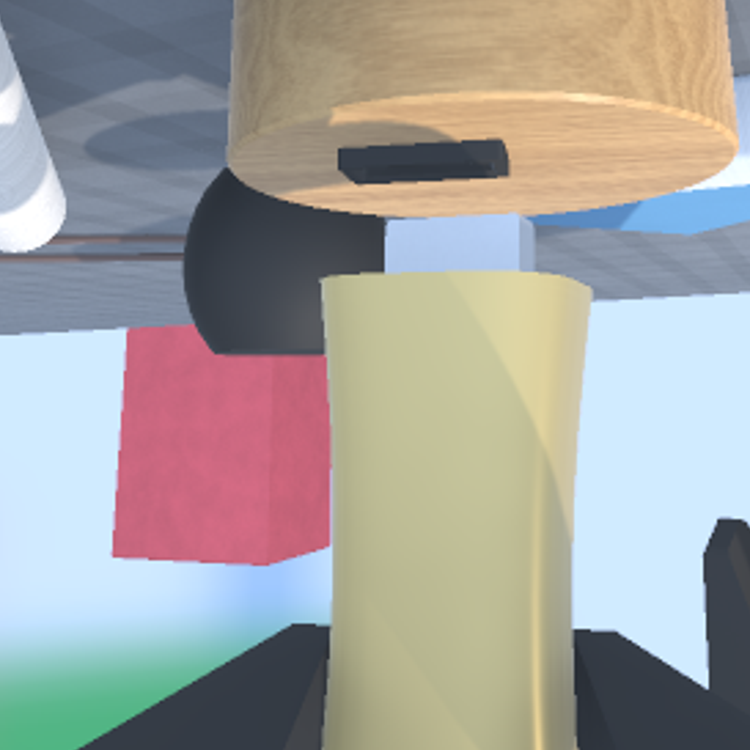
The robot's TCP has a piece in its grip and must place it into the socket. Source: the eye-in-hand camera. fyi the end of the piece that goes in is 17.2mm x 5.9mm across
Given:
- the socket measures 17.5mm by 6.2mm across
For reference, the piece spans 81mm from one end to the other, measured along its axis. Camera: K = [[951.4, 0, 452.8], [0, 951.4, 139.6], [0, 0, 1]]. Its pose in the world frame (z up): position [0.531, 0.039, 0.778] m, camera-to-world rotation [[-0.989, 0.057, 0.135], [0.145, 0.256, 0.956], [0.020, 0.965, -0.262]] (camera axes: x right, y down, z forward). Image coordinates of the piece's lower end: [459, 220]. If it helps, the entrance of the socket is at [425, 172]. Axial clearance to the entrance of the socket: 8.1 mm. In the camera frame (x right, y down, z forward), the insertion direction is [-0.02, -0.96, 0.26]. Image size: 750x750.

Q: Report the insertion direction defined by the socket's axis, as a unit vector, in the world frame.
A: [0.00, 0.00, -1.00]
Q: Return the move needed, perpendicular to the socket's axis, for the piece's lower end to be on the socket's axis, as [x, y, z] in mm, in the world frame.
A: [5.5, 8.0, 0.0]
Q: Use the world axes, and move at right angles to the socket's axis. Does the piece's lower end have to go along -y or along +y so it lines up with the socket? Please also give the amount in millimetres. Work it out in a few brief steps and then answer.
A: Move right ≈ -4.3 mm, along [-0.99, 0.15, 0.00]
Move farther from the camera ≈ 8.7 mm, along [0.15, 0.99, 0.00]
y: -4.3 × 0.15 + 8.7 × 0.99 = 8.0 mm
=> +y, 8.0 mm
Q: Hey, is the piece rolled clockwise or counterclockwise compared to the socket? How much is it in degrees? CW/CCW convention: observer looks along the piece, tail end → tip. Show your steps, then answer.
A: Across its tip, its midline runs from [399, 223] to [523, 217]
Matched to the socket, that would run from [394, 221] to [526, 220]
So it's rolled about 13° counterclockwise
=> counterclockwise, 13 deg
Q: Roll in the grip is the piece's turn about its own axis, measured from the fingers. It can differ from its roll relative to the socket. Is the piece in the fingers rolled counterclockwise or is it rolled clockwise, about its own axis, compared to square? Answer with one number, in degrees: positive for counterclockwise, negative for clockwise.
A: 21
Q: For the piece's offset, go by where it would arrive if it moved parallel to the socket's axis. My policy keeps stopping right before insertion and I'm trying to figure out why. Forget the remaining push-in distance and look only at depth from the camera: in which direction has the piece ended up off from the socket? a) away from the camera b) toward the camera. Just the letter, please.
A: b
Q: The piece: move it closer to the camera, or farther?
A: Farther
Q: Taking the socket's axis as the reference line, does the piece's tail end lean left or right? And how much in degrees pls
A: left, 2 deg
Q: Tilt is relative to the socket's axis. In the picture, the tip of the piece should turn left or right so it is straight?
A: left
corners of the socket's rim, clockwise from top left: [356, 171], [488, 163], [493, 174], [367, 181]
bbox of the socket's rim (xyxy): [356, 163, 493, 181]
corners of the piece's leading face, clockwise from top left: [389, 219], [516, 213], [530, 221], [408, 227]
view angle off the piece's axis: 80 deg
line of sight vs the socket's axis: 77 deg
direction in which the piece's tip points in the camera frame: [0.02, -0.97, 0.26]
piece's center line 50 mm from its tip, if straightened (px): [469, 674]
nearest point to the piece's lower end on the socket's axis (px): [426, 233]
